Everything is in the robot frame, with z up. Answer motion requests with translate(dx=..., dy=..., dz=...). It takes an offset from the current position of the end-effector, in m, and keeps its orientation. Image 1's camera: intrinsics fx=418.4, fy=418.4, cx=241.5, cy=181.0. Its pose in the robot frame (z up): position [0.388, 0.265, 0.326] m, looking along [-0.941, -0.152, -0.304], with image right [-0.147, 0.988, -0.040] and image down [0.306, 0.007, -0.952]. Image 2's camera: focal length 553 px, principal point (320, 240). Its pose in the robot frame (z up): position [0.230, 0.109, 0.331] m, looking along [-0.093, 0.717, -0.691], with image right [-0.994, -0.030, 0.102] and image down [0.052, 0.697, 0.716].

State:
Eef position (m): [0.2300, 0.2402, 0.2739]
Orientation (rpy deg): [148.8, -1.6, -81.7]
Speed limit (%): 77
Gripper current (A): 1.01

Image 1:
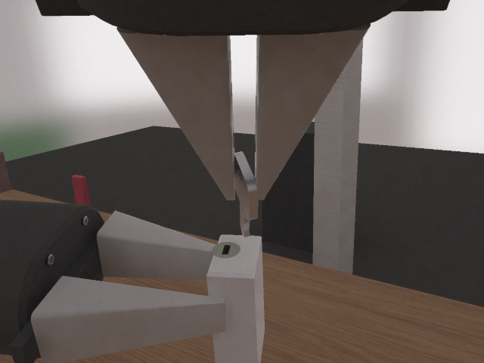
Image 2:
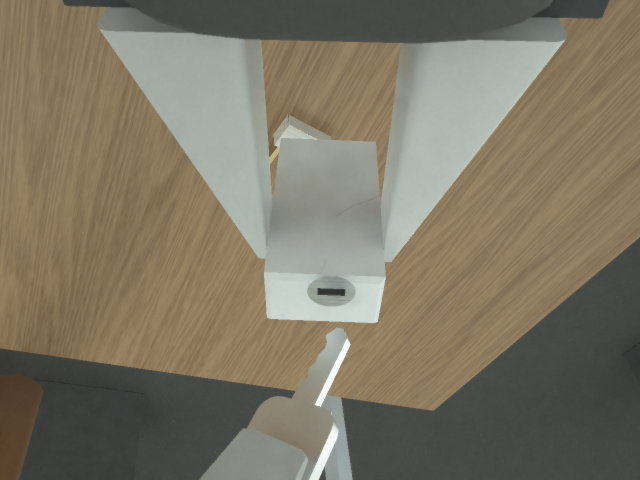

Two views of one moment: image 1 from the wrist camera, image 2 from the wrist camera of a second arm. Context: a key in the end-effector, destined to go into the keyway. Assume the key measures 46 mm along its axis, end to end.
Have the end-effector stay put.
translate(dx=0.0000, dy=0.0000, dz=0.0000)
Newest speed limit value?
77%
